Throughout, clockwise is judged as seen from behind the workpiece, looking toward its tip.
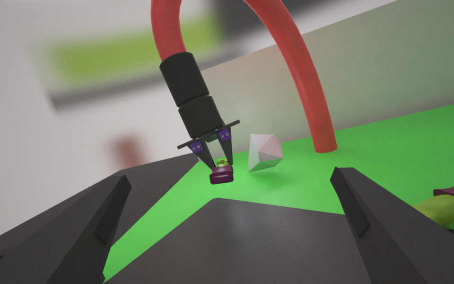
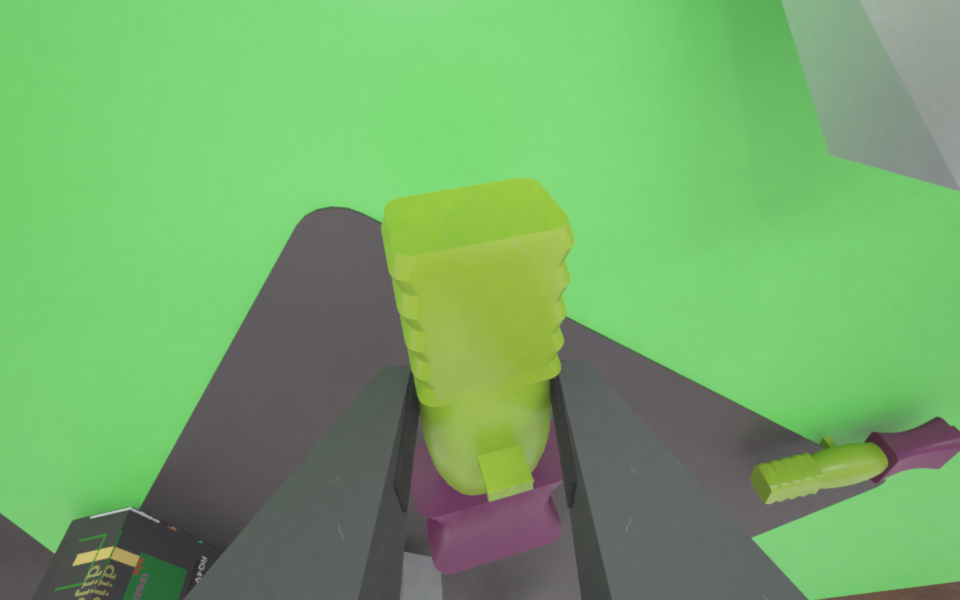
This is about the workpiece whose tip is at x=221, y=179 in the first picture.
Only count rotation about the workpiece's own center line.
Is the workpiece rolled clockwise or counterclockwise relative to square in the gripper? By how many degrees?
15° counterclockwise

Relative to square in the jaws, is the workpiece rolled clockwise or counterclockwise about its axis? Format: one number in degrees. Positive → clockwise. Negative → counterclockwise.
-15
